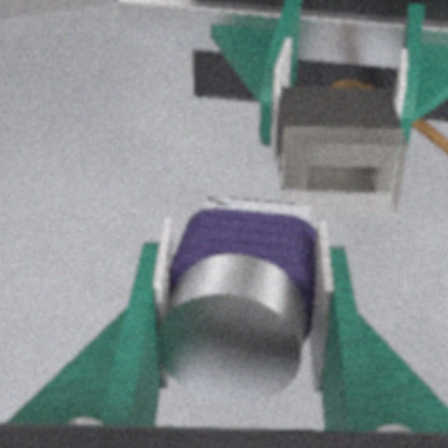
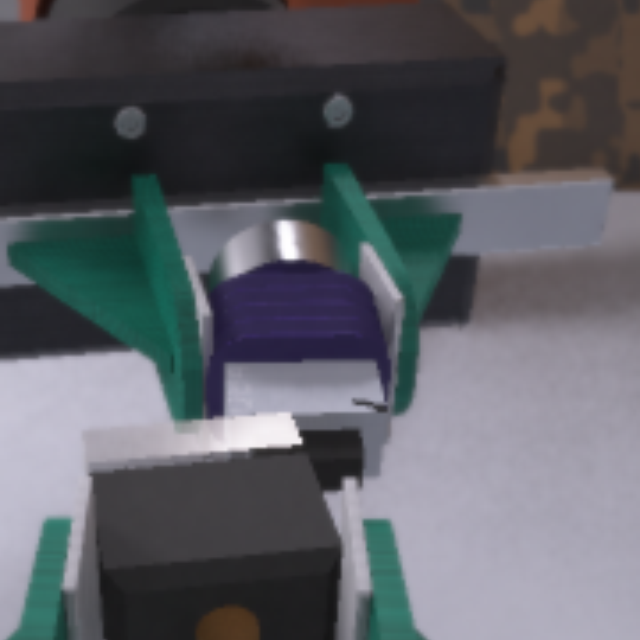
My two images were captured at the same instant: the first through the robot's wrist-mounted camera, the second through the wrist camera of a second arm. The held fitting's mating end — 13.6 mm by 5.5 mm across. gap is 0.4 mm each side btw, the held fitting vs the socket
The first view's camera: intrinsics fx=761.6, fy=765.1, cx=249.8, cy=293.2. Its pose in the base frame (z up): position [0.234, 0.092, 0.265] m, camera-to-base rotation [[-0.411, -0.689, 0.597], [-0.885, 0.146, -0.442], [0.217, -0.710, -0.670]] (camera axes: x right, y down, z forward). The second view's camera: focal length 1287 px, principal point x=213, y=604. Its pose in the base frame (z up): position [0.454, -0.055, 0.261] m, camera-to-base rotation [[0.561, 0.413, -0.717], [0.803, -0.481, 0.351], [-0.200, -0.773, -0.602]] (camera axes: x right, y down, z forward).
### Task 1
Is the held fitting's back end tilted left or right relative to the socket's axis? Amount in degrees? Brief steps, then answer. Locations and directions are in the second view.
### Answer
Tip at x=310, y=476
30 mm back along its center line: x=290, y=343
If it were straight, that would be at x=265, y=361
The difference has a component of 29.0 px right
At about 6.99 px/mm, that's 29.0 / 6.99 = 4.1 mm
Its back end leans asin(4.1 / 30) = 8° that way, so its tip points left
Answer: right, 8°
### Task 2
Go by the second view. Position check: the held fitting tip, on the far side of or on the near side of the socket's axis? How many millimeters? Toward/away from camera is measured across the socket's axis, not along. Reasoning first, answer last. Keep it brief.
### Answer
The second view: tip at x=310, y=476, socket at x=187, y=479
The first view: tip at x=261, y=211, socket at x=342, y=180
Let g be the gap along the axis, d the offset away from the second view's camera, and s the offset to the right in the second view
s ≈ 14.5 mm
In the second view it looks -3.5 mm out along the axis: 0.57 g - 0.82 d + 0.07 s = -3.5
In the first view it looks 3.3 mm out along the axis: 0.53 g + 0.74 d - 0.42 s = 3.3
Solving: g = 5.1 mm, d = 9.0 mm
Answer: far side, 9.0 mm
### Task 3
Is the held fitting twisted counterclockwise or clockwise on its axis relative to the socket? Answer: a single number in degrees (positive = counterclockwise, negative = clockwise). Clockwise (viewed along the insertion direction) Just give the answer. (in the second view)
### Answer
-1
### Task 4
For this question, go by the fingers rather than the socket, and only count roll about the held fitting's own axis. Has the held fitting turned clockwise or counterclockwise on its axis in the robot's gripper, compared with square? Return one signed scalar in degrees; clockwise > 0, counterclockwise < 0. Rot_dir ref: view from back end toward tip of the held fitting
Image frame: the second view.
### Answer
1
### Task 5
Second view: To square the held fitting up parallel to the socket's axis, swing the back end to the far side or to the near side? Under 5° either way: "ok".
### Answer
ok
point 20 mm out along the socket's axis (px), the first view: x=351, y=237
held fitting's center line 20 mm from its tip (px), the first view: x=249, y=263
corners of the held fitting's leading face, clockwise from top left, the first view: x=230, y=197, x=294, y=203, x=292, y=226, x=229, y=220
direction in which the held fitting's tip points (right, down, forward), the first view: [0.12, -0.56, 0.82]
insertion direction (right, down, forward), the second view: [0.16, 0.63, -0.76]
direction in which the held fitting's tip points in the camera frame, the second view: [0.04, 0.71, -0.71]
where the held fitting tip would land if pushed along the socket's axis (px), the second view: x=319, y=499
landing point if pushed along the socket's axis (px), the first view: x=261, y=198
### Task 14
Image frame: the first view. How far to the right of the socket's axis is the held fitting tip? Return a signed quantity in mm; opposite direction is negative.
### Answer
-16.9
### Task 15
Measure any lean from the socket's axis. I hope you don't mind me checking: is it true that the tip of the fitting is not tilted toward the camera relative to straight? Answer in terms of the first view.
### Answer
Yes
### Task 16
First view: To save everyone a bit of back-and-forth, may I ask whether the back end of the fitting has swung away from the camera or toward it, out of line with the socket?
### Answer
Toward
